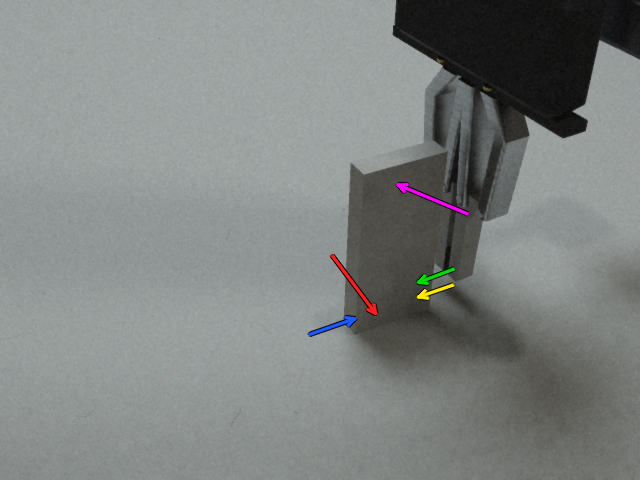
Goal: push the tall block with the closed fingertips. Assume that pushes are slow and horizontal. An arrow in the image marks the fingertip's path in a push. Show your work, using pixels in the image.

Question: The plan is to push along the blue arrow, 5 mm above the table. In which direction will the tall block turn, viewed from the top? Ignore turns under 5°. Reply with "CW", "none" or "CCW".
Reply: Center of mass: [392, 241]
Path: [309, 334] to [354, 318]
The line of the push goes through the center of mass.
That leaves almost no lever to turn it.
Answer: none
